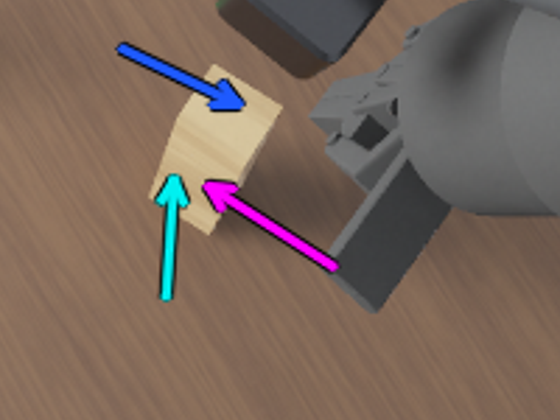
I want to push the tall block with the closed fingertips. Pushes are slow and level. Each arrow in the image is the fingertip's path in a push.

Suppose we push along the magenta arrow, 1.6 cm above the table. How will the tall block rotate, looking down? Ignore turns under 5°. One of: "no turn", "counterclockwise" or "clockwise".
no turn
